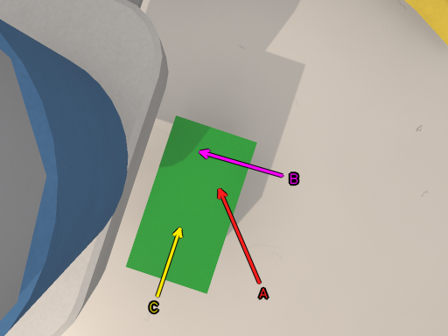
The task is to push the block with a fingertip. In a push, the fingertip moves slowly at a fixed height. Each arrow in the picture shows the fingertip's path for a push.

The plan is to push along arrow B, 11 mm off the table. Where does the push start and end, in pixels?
From (281, 175) to (200, 152)

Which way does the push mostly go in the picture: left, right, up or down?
left

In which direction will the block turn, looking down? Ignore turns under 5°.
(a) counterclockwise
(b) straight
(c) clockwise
a
